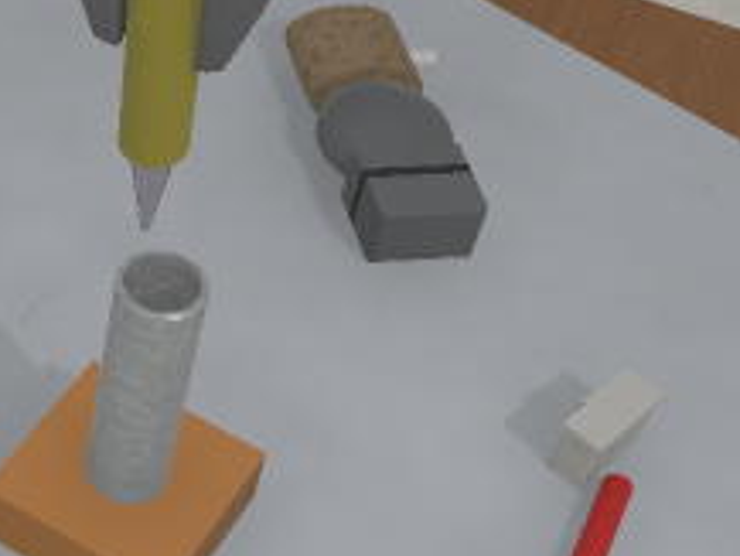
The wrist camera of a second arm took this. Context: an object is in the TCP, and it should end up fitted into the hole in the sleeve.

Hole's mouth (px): (162, 282)
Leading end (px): (145, 227)
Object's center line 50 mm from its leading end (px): (166, 21)
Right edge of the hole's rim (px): (202, 289)
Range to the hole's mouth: 27.6 cm
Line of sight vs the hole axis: 44°
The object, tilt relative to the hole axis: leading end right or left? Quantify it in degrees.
Right, 2°
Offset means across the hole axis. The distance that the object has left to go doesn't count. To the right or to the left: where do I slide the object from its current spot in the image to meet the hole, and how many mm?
To the right, 4.6 mm
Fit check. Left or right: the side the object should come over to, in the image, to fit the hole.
Right
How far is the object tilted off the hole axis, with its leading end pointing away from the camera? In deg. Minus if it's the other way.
9
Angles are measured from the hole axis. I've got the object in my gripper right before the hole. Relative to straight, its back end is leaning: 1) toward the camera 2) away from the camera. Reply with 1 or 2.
1
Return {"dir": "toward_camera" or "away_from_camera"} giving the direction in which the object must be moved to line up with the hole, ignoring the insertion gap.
{"dir": "toward_camera"}
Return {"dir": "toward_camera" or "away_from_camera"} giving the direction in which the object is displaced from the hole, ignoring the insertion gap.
{"dir": "away_from_camera"}
